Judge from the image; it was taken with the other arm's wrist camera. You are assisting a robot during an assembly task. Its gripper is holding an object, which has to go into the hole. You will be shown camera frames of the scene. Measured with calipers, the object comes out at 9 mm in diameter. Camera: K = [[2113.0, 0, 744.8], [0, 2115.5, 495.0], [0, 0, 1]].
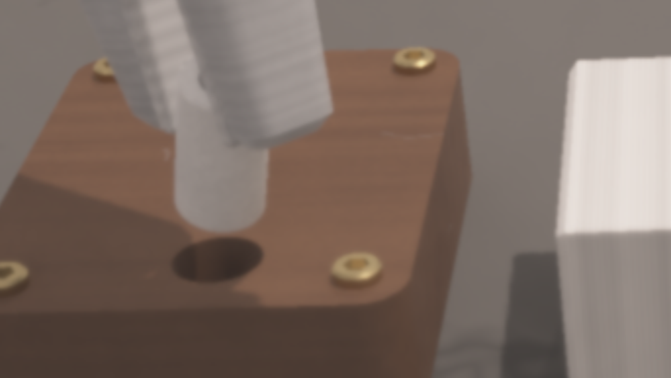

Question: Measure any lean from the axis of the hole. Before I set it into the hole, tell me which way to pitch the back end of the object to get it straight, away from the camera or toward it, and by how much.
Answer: Away from the camera by 17.8°

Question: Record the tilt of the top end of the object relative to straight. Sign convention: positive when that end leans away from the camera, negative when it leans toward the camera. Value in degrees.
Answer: -17.8°

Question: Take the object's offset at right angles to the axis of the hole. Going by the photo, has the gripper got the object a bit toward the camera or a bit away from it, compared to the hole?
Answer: A bit toward the camera, 3.2 mm.

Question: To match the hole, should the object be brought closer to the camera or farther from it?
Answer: Farther

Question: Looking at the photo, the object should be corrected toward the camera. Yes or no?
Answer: No

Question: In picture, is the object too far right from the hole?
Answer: Yes

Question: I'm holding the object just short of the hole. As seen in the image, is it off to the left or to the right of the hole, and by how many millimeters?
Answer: To the right, 1.4 mm

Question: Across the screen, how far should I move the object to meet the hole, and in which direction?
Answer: 1.4 mm to the left

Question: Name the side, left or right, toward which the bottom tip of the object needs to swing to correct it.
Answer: right

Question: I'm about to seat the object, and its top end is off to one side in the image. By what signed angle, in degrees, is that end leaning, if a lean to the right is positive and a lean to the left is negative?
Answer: 9.1°
